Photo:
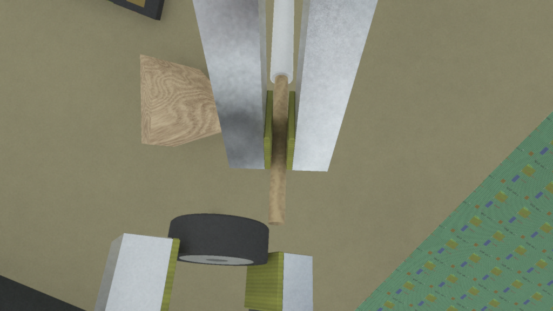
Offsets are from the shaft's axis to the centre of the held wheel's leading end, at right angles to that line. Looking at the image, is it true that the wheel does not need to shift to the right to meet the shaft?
No
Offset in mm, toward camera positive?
-6.2 mm
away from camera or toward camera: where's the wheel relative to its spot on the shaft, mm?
away from camera, 6.2 mm
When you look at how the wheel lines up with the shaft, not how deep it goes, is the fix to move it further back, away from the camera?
No
